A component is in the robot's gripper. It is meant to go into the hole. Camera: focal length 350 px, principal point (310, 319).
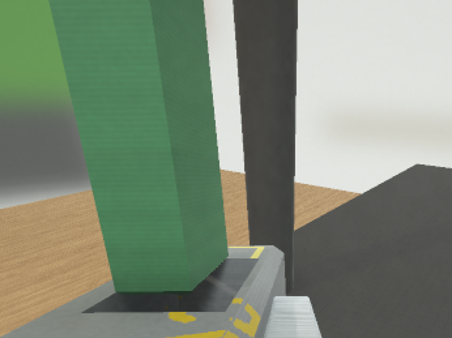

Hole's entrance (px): (192, 278)
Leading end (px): (182, 274)
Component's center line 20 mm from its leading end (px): (162, 138)
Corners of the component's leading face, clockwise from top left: (123, 294), (178, 260), (224, 259), (188, 294)
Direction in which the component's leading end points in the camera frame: [0.01, 0.93, 0.37]
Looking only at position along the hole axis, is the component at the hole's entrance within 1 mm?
Yes
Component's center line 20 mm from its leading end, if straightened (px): (162, 138)
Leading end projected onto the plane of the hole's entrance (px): (183, 275)
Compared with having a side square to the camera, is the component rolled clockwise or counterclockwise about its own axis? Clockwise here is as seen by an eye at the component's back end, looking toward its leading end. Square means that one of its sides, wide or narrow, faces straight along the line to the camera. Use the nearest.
Clockwise
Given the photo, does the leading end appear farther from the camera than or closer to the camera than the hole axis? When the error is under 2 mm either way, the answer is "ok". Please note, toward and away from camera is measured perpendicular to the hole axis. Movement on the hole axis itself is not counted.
Farther
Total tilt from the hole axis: 0.0°
